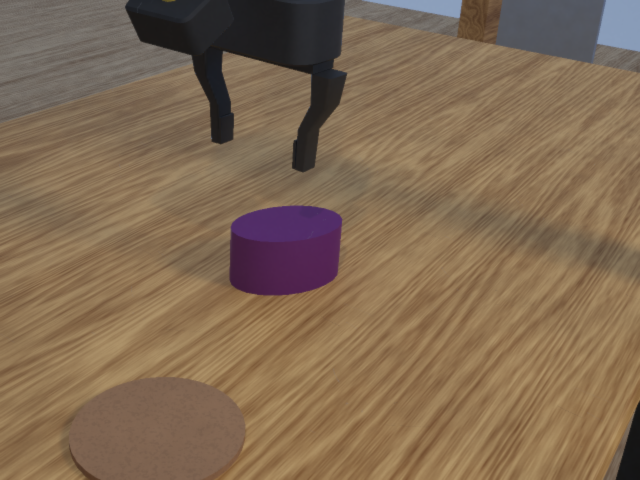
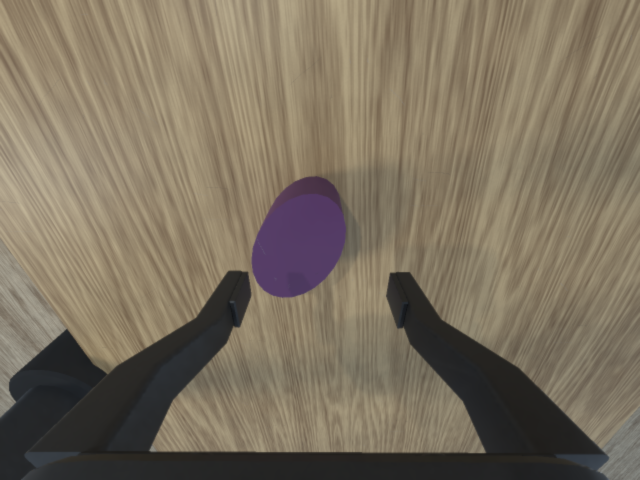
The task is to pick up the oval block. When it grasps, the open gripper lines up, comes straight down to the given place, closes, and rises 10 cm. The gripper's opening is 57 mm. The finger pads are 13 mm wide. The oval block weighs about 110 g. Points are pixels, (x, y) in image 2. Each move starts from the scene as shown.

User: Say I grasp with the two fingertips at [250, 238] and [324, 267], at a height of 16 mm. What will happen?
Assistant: It's held firmly, and lifts cleanly.

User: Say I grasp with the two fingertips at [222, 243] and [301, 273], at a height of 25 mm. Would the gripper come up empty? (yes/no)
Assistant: yes

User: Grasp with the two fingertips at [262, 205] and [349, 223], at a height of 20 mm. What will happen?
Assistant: It's held firmly, and lifts cleanly.
